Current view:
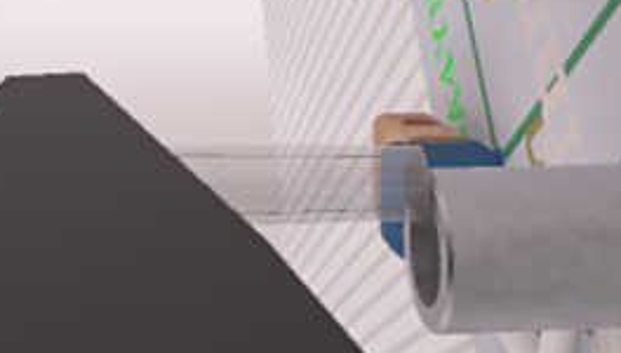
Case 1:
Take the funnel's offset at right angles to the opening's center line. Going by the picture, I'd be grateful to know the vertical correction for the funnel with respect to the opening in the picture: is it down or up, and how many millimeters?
Down, 5.3 mm
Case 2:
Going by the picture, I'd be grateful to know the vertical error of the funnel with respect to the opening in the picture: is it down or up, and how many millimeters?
Up, 5.3 mm
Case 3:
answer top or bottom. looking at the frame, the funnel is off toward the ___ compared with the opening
top
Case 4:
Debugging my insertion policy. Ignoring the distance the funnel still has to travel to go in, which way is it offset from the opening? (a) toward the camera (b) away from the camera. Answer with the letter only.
a
